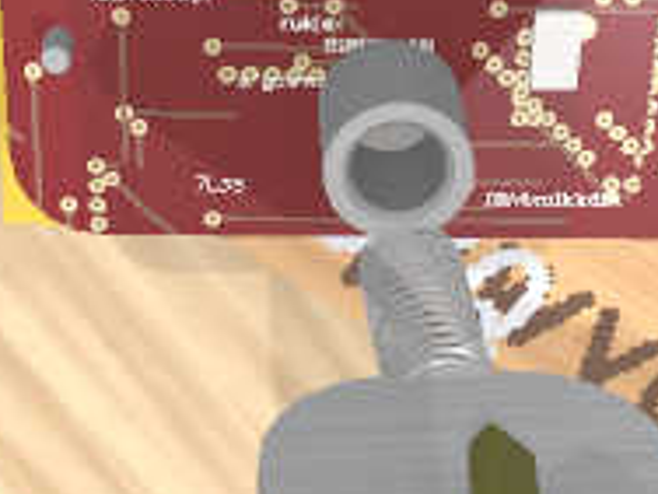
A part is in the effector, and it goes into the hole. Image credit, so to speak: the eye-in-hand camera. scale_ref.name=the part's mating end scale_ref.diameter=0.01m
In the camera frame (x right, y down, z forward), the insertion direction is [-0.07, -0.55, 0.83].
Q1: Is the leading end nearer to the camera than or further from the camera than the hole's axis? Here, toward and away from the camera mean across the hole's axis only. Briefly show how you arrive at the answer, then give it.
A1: Leading end at [408, 263], hole at [398, 172]
Gap along the axis ≈ 26.9 mm
Pushed straight in, it lands at [390, 137]
Its miss has a component of 36.0 px nearer to the camera
Scale that way ≈ 8.53 px/mm
Offset = 36.0 / 8.53 = 4.2 mm
Answer: nearer
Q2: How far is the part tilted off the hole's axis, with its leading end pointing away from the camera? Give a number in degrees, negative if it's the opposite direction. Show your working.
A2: If it were straight, the part would be seen about 30° from end-on
It's seen about 35° from end-on
Its rear end leans 35 - 30 = 5° further from the camera, so its leading end points nearer to the camera
Answer: -5
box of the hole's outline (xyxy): [350, 128, 447, 215]
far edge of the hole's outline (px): [405, 214]
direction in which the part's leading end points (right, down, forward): [-0.14, -0.61, 0.78]
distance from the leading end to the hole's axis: 4.2 mm
